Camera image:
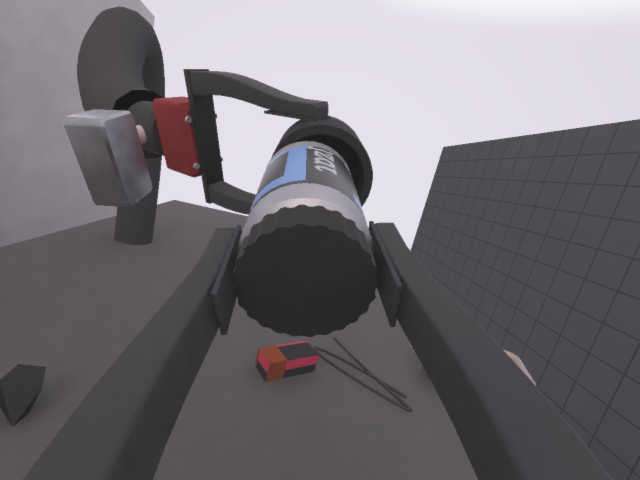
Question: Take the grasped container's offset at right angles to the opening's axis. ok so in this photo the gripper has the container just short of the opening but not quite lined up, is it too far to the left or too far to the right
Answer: too far to the left

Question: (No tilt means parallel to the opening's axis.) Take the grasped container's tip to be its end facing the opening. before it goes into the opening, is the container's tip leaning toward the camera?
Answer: yes
